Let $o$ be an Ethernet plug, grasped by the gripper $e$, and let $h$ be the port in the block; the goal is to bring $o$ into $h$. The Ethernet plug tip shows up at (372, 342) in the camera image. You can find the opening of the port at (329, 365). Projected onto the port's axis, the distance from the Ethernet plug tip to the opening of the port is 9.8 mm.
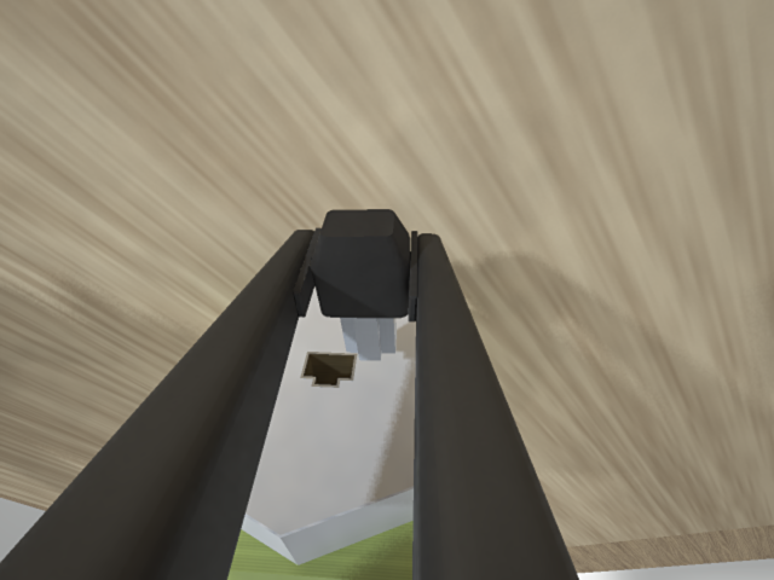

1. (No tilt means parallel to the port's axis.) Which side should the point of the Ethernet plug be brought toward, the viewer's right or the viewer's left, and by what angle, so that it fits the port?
The viewer's left, 2.3°

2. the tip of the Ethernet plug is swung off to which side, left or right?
right

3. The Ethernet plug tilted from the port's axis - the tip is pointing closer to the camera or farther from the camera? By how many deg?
0.4° closer

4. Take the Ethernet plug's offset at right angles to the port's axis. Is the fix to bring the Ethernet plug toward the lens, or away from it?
Away from the lens, 2 mm.

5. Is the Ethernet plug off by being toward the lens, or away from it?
Toward the lens, 2 mm.

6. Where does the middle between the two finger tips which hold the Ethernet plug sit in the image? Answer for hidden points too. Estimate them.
(367, 241)

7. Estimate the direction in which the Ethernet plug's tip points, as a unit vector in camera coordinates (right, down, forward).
[0.05, 0.73, 0.68]

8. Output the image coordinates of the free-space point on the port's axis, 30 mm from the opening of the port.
(314, 279)

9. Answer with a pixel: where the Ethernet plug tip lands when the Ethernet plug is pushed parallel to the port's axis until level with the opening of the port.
(373, 366)

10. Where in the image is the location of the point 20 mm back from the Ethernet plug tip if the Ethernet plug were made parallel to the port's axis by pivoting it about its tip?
(369, 280)
